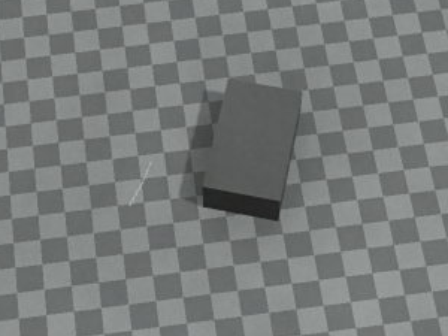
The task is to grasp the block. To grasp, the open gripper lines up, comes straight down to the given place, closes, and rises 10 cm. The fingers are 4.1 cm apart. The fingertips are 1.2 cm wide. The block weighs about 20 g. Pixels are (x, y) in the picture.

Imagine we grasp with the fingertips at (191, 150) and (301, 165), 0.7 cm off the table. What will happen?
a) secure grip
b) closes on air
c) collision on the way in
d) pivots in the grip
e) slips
a
